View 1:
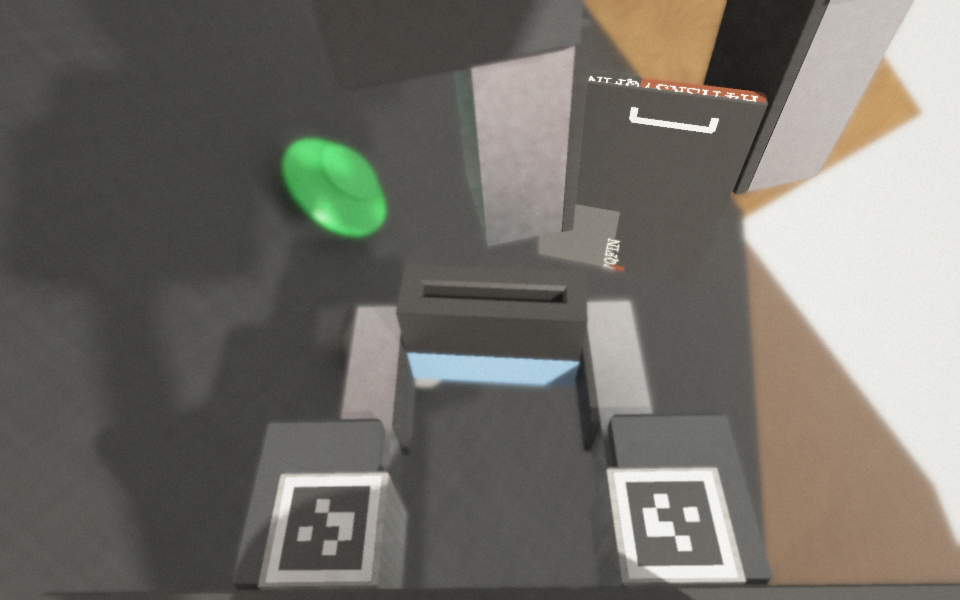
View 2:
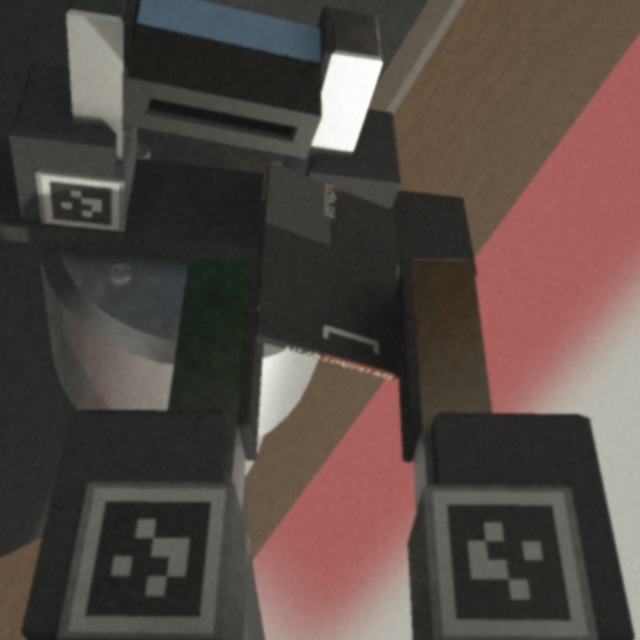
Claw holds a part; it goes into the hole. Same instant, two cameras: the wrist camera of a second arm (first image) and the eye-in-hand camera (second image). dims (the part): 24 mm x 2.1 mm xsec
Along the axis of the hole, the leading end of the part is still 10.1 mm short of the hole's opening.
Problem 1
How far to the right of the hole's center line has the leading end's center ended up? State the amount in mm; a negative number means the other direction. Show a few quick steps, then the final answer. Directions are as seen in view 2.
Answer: Leading end at [331, 189], hole at [222, 120]
Gap along the axis ≈ 10.1 mm
Pushed straight in, it lands at [329, 146]
Its miss has a component of 107.8 px to the right
Scale that way ≈ 5.81 px/mm
Offset = 107.8 / 5.81 = 18.6 mm
Answer: 18.6
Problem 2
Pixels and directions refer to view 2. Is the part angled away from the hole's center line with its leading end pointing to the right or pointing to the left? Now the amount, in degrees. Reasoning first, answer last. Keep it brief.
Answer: Leading end at [331, 189]
30 mm back along its center line: [329, 346]
If it were straight, that would be at [337, 346]
The difference has a component of 7.6 px to the left
At about 6.86 px/mm, that's 7.6 / 6.86 = 1.1 mm
Its rear end leans asin(1.1 / 30) = 2° that way, so its leading end points to the right
Answer: Right, 2°
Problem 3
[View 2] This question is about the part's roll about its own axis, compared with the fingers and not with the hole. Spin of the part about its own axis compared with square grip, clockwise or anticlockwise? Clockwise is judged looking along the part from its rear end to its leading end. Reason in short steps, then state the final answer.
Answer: Across its leading end, its midline runs from [267, 164] to [390, 212]
Square in the fingers, that would run from [259, 189] to [402, 190]
So it's rolled about 30° clockwise
Answer: Clockwise
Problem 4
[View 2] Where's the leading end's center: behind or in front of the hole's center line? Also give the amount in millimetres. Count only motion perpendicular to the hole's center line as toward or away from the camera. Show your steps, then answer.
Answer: View 2: leading end at [331, 189], hole at [222, 120]
View 1: leading end at [615, 264], hole at [492, 291]
Let g be the gap along the axis, d the offset away from view 2's camera, and s the offset to the right in view 2
s ≈ 18.6 mm
In view 2 it looks 9.6 mm out along the axis: 0.7 g + 0.71 d - 0.07 s = 9.6
In view 1 it looks 3.7 mm out along the axis: 0.59 g - 0.8 d + 0.11 s = 3.7
Solving: g = 10.1 mm, d = 5.4 mm
Answer: Behind, 5.4 mm
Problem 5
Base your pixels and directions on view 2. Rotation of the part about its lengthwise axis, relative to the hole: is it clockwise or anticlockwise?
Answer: Clockwise
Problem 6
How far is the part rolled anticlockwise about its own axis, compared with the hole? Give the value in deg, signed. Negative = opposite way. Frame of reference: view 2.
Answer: -13
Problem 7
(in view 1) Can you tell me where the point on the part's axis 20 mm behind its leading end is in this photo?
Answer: [634, 166]
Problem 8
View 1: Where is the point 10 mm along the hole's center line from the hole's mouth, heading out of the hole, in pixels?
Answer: [491, 254]
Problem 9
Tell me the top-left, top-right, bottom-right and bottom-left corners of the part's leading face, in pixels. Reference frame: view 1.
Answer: [541, 245], [695, 275], [694, 285], [538, 254]
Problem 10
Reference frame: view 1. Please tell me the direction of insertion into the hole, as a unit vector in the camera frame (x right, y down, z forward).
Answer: [0.03, 0.58, 0.81]
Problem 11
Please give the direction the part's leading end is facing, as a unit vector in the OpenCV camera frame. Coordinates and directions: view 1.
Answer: [0.07, 0.57, 0.82]
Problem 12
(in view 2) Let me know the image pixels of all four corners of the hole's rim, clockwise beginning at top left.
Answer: [149, 100], [294, 129], [290, 139], [147, 111]
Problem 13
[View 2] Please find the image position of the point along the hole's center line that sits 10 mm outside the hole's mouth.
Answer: [218, 164]
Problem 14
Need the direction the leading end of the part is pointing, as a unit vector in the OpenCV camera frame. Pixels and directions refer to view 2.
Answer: [0.01, -0.80, 0.60]
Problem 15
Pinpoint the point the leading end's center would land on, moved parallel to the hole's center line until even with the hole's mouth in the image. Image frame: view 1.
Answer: [605, 302]
